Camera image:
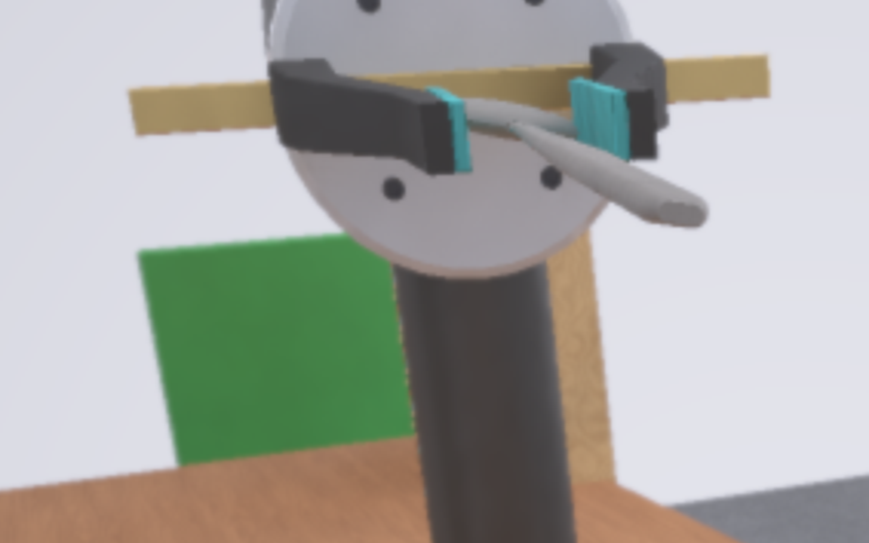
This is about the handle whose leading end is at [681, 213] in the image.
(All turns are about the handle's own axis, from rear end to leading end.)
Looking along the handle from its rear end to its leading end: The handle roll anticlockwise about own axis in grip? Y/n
Yes
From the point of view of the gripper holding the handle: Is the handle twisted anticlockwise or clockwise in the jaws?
Anticlockwise
